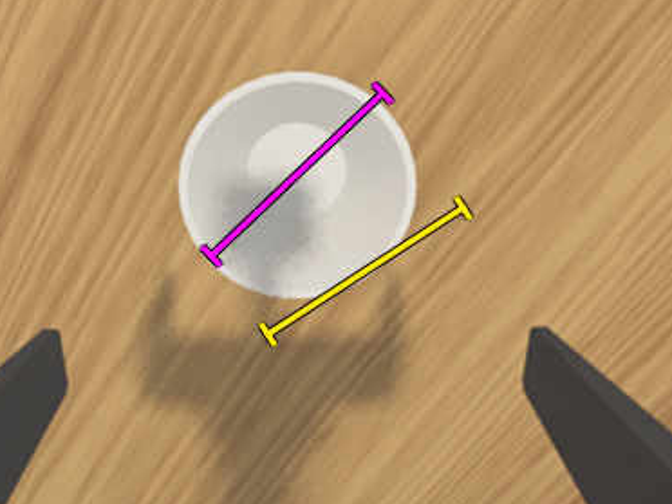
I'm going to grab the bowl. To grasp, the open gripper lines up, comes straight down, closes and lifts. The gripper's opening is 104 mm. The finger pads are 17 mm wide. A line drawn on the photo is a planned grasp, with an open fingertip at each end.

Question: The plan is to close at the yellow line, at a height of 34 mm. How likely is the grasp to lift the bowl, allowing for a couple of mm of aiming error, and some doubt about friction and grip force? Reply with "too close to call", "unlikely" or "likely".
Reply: unlikely
